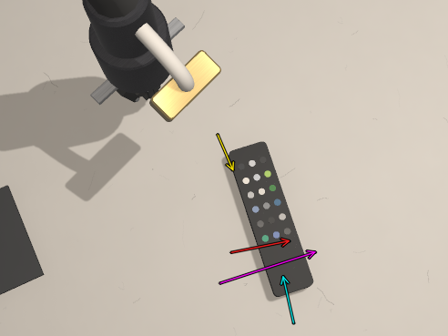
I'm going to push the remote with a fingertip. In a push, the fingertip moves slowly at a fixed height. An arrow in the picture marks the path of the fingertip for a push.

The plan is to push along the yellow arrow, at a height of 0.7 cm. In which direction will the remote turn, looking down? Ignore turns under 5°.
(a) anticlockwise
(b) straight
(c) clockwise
b
